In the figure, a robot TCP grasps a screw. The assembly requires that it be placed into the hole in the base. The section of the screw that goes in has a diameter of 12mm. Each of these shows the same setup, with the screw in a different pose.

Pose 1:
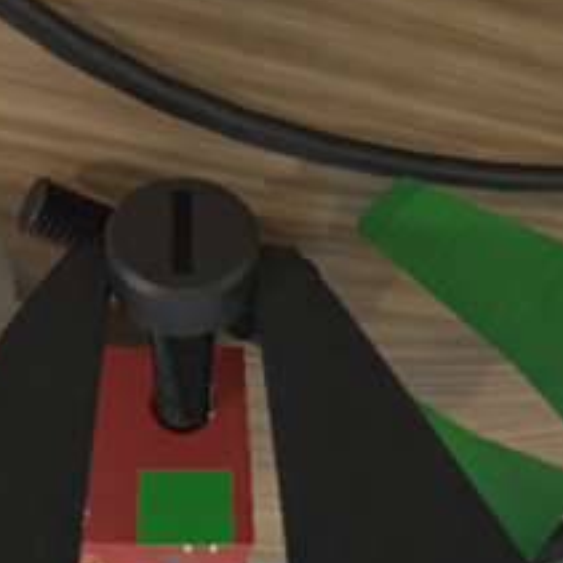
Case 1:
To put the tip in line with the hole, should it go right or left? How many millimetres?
0.0 mm
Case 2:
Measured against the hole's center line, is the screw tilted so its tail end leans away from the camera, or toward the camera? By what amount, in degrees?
0°
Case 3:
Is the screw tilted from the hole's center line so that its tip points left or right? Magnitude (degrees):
0°
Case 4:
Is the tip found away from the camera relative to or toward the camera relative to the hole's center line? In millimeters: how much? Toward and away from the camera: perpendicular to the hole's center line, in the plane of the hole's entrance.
0.0 mm
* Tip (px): (182, 403)
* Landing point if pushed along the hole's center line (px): (182, 404)

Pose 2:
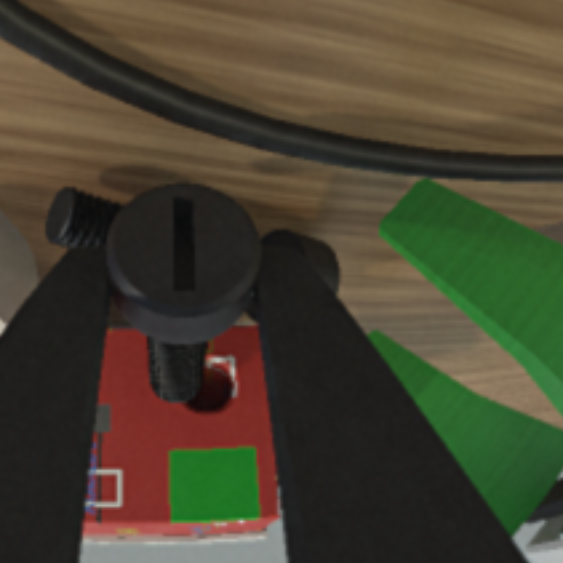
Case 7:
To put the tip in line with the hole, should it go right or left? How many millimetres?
Right, 7.3 mm
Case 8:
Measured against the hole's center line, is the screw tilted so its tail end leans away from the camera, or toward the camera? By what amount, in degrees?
Away, 1°
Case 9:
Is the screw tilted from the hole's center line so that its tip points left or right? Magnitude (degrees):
Left, 2°
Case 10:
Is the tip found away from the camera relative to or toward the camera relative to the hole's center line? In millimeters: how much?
Toward, 0.6 mm
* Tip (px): (175, 380)
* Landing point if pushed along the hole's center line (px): (175, 386)

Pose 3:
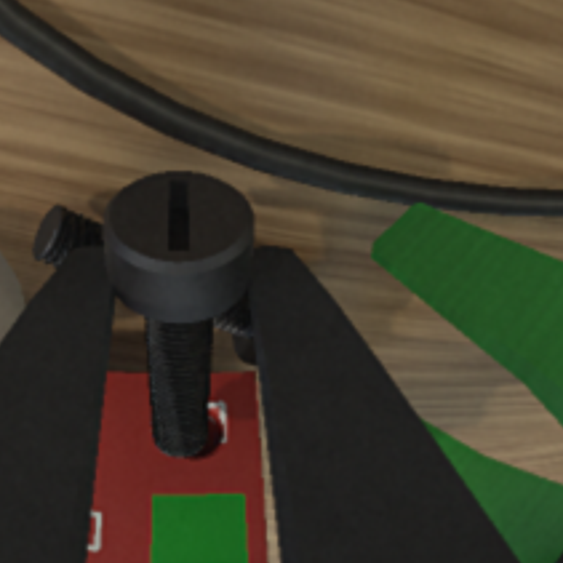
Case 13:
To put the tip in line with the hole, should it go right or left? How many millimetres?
Right, 3.4 mm
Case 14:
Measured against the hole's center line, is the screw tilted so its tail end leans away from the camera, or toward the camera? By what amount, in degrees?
Away, 8°
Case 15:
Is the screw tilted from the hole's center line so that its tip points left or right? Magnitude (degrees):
0°
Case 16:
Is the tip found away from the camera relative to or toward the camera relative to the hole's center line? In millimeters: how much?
Toward, 3.8 mm
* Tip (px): (179, 435)
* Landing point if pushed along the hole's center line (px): (180, 444)
